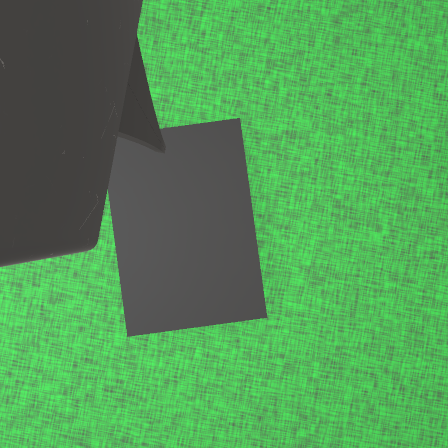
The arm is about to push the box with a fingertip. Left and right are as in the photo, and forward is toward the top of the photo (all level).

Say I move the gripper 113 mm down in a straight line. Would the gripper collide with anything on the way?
Yes.
